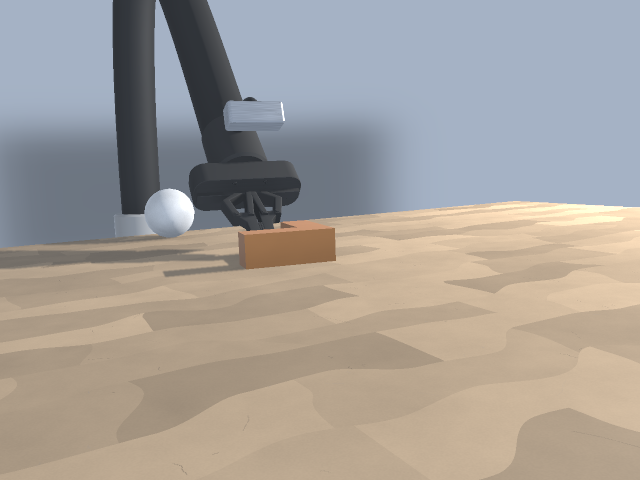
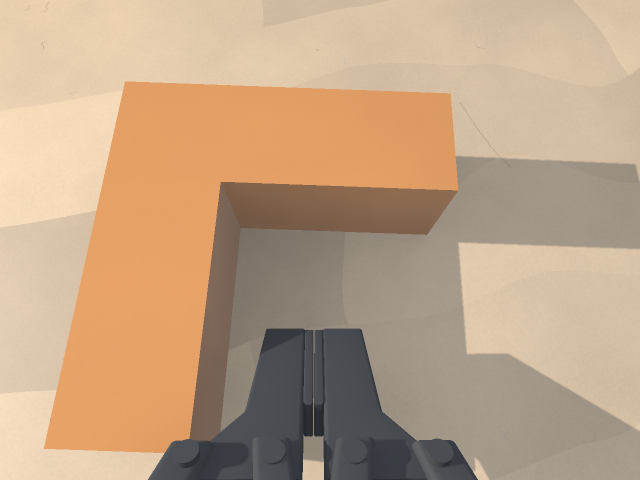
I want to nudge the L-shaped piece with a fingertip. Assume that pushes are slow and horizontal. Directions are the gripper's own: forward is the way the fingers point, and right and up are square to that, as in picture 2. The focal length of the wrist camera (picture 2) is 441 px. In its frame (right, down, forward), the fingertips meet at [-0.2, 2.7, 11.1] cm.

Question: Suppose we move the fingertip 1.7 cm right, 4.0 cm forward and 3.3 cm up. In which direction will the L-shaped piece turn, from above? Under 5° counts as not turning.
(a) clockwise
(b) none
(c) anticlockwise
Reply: c
